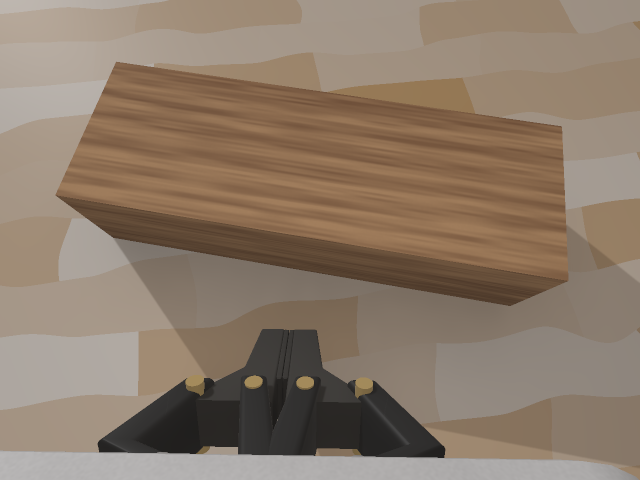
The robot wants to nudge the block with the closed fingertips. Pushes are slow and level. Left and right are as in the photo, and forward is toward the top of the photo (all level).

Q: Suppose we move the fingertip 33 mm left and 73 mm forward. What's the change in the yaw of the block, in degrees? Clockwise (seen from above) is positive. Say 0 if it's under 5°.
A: 26

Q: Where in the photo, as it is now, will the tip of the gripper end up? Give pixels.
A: (211, 161)

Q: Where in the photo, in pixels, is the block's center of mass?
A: (318, 186)

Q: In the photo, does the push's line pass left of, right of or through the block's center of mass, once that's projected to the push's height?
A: Left of it
